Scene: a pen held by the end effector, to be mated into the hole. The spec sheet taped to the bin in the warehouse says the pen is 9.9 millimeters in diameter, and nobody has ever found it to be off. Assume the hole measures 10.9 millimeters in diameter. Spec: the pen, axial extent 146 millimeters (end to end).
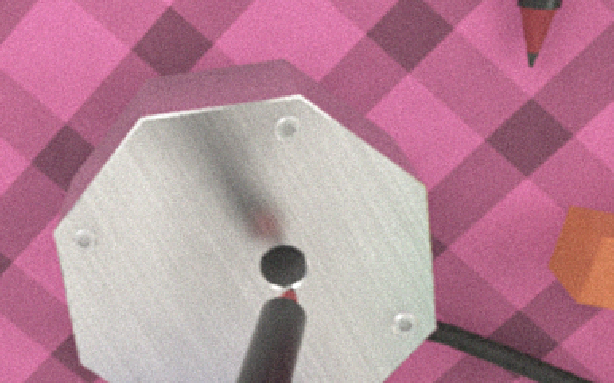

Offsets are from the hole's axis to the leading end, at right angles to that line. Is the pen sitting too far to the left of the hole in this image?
No
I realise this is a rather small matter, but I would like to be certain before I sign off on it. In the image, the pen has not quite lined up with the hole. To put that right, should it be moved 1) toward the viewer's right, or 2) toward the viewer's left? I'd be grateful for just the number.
2
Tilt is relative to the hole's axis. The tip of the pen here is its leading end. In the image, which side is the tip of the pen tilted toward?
Right
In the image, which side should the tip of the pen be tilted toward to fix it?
Left
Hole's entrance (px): (283, 267)
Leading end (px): (291, 289)
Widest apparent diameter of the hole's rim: 47 px
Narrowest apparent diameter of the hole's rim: 42 px
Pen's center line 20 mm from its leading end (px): (279, 328)
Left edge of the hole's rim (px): (260, 271)
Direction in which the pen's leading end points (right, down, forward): [0.34, -0.30, 0.89]
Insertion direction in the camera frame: [0.13, -0.32, 0.94]
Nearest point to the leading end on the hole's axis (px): (288, 289)
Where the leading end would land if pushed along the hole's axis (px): (287, 267)
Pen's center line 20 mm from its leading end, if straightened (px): (301, 331)
